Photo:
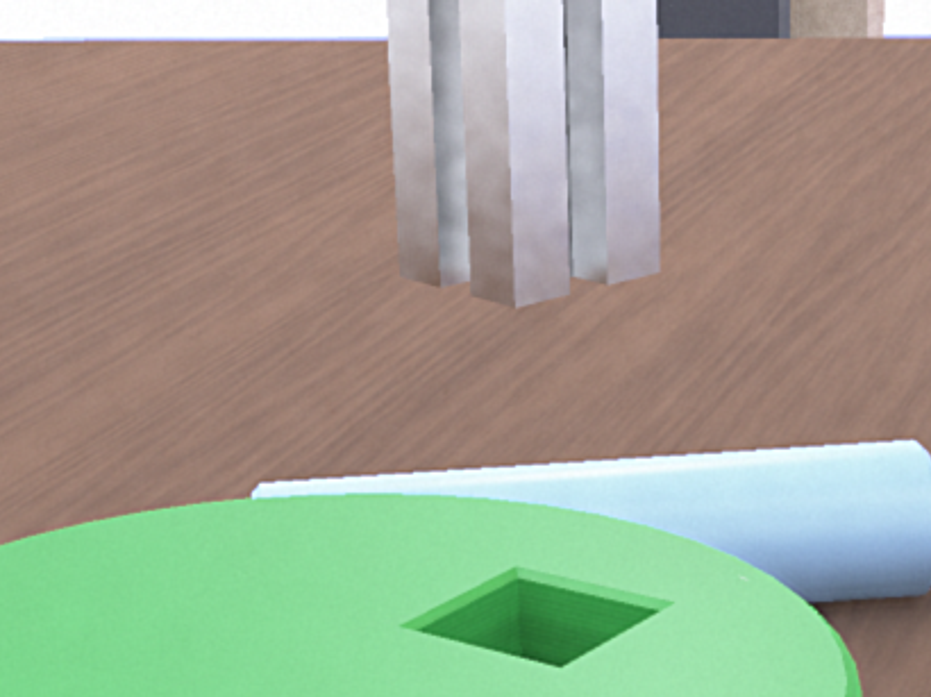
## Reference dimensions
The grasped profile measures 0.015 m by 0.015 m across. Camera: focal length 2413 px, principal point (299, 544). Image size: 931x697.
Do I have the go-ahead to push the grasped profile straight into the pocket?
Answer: No. Turn the grasped profile 14.5° counterclockwise, as seen from its top. Then push it straight in.
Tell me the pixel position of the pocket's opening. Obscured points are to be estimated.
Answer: (537, 614)
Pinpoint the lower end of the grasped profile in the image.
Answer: (528, 274)
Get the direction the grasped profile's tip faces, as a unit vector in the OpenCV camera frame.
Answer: [0.06, 0.94, 0.34]
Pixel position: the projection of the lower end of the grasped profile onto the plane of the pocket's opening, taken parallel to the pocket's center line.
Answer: (539, 614)
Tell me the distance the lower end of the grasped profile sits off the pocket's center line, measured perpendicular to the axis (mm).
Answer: 0.2
